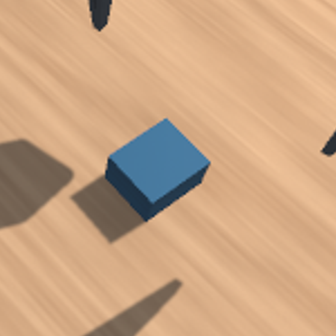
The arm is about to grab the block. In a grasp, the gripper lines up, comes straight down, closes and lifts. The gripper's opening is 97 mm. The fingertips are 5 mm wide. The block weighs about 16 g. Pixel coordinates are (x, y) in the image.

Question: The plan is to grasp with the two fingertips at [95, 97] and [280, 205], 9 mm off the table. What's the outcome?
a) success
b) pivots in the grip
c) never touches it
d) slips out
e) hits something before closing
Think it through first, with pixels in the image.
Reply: Way in: clear.
The fingers overlap it by 9 mm from their tips.
They meet a corner or a slope.
That's too steep for friction to hold.
Answer: d
